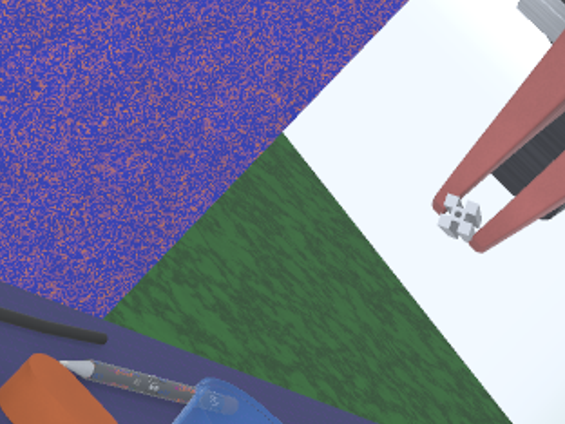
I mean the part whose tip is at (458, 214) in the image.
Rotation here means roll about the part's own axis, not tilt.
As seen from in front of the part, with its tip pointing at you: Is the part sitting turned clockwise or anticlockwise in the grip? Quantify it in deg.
anticlockwise, 25.9 degrees
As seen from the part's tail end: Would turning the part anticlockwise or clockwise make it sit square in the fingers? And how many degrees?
anticlockwise, 25.9 degrees
